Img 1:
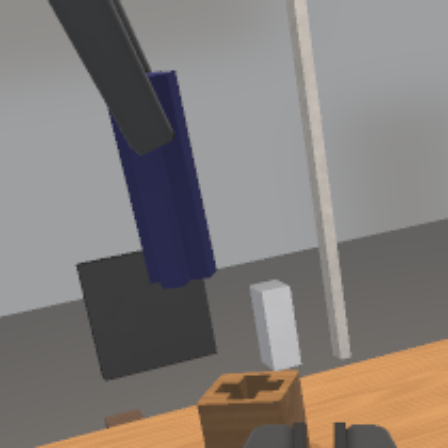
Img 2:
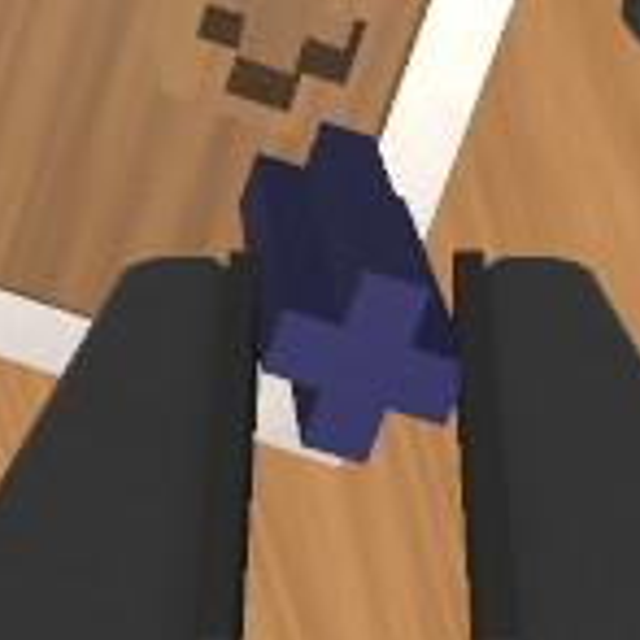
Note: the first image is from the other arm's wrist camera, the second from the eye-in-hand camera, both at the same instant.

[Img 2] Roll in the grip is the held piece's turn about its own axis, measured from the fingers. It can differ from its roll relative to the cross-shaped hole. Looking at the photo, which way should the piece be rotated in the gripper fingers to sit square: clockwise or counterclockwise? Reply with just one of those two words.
counterclockwise
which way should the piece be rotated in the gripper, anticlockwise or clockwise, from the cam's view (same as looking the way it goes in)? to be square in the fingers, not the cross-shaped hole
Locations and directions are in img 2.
anticlockwise
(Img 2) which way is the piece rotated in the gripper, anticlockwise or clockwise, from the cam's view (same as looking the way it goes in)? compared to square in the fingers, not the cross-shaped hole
clockwise
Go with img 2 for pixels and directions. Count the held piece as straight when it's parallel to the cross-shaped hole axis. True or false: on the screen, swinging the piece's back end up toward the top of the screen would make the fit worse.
False
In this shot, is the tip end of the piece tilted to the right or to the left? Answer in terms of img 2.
It's tilted to the left.
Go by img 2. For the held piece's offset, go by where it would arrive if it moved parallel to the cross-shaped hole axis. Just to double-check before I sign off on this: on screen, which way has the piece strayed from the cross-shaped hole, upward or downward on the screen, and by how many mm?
Downward, 7.3 mm
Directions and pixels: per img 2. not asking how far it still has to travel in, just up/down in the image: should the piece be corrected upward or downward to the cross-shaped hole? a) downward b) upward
b
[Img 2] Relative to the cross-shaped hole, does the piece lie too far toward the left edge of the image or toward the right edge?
It lies too far toward the right edge.
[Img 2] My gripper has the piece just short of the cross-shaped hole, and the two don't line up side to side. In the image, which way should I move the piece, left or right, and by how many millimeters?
Left, 3.2 mm
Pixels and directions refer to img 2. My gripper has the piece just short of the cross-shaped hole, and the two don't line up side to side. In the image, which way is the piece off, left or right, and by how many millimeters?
Right, 3.2 mm
